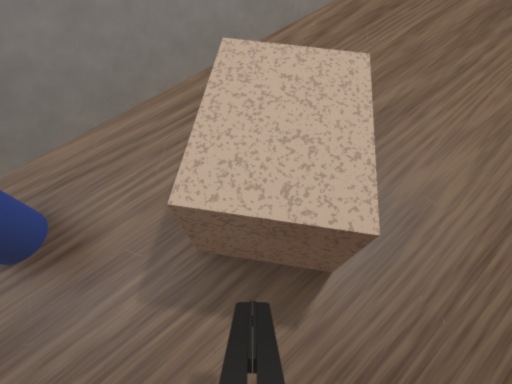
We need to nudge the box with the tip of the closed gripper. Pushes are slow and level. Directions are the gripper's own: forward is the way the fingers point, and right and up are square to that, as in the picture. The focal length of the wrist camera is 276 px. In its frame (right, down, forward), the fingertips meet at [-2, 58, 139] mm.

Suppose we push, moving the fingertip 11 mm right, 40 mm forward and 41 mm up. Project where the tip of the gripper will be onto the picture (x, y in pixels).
[271, 205]

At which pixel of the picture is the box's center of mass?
[279, 157]

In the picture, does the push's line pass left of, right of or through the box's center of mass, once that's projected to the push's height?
Through it

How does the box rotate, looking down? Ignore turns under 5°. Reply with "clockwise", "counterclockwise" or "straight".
straight

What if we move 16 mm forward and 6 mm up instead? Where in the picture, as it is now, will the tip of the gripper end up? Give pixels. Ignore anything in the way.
[252, 278]

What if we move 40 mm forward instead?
[252, 264]

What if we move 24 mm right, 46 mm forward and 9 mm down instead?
[289, 271]

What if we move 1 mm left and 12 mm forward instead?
[251, 291]

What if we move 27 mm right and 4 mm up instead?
[305, 301]

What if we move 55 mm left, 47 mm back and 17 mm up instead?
[82, 366]

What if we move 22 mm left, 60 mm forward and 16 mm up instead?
[221, 228]

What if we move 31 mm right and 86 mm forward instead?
[292, 233]
